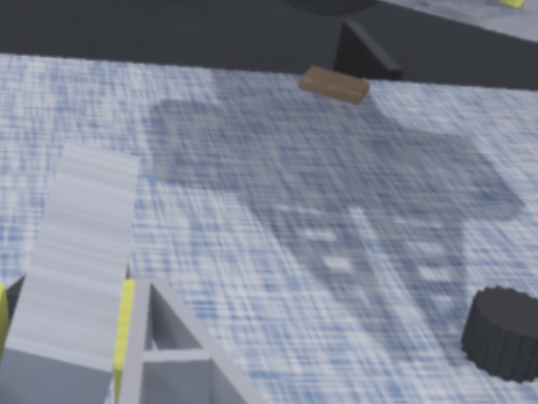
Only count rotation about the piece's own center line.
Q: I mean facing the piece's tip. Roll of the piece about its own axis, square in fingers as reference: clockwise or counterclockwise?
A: counterclockwise

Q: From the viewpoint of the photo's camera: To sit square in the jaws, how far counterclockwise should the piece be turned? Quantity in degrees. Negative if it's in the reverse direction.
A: 17.7
